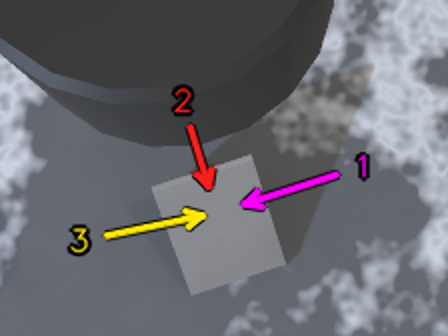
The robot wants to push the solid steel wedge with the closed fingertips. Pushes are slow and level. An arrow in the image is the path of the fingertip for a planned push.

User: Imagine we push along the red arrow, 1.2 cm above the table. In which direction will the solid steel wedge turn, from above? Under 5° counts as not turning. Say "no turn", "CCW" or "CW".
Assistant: no turn
